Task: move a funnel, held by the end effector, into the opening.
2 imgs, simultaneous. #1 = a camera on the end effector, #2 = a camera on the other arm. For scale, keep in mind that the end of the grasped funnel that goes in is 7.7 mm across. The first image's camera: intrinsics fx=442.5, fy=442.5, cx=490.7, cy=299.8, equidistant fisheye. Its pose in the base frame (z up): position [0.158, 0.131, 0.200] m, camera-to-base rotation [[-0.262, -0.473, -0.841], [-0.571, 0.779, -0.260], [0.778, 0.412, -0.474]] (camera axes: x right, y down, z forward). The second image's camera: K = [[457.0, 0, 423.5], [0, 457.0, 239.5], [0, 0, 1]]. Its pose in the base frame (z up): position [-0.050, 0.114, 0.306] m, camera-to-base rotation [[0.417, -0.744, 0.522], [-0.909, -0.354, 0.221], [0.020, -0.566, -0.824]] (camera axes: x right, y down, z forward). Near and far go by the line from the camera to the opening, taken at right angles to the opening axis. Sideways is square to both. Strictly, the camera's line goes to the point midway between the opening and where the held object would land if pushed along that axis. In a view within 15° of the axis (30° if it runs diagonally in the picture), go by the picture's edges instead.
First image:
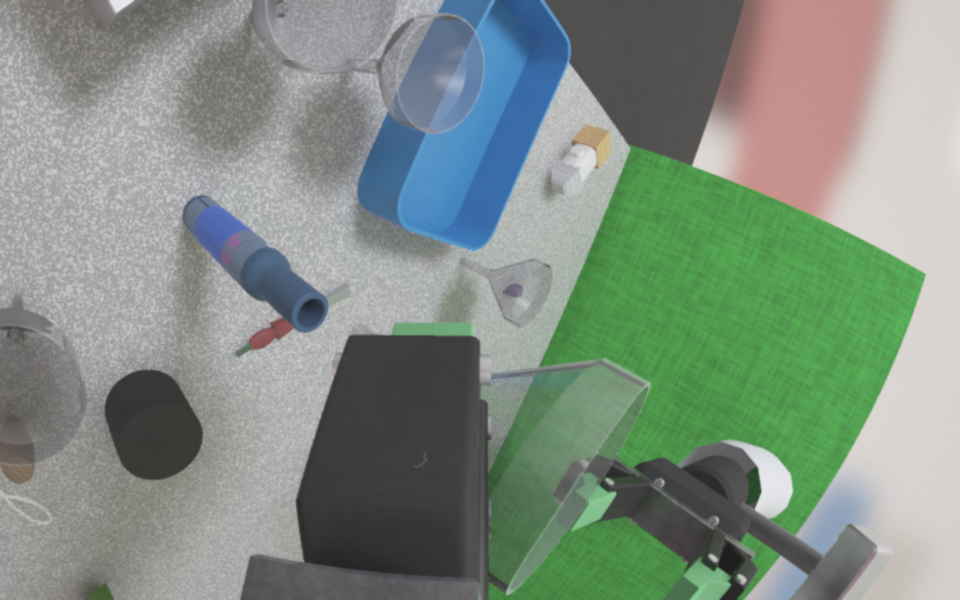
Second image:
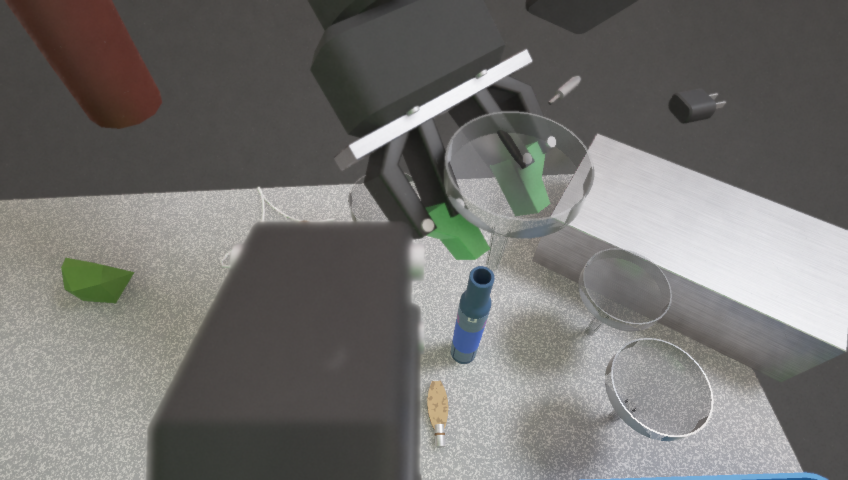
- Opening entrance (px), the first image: [311, 313]
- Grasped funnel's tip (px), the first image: [356, 333]
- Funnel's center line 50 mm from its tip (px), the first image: [506, 441]
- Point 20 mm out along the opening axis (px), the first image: [351, 346]
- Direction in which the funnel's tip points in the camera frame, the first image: [-0.78, -0.42, 0.46]
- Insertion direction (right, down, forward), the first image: [-0.78, -0.41, 0.47]
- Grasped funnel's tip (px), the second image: [492, 264]
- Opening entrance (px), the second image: [482, 276]
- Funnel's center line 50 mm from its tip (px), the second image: [509, 197]
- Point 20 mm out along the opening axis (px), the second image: [487, 255]
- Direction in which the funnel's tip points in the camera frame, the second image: [-0.01, 0.56, 0.83]
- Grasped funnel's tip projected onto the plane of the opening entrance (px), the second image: [487, 282]
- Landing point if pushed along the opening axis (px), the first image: [322, 307]

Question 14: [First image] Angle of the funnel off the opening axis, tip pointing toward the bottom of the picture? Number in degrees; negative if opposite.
0

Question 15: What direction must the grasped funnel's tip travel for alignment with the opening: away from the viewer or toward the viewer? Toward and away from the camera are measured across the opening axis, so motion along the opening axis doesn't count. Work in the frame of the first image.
Toward

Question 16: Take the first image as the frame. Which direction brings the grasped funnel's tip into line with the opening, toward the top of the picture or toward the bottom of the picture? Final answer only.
Down

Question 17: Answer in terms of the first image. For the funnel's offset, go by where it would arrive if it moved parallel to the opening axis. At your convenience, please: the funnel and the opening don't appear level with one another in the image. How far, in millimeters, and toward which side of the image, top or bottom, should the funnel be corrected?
Toward the bottom, 4 mm

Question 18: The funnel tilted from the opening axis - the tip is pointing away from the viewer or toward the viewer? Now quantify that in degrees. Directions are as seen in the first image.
Toward, 1°

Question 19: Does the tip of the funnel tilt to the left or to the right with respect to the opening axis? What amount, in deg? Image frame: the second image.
0°

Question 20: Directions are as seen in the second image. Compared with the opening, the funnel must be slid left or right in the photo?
Left

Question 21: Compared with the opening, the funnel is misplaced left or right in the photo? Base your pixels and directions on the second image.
Right

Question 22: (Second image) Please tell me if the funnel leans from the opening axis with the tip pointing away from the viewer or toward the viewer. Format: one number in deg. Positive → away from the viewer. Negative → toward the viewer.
1

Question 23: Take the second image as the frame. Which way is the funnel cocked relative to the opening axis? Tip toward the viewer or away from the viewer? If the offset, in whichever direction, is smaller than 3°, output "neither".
neither
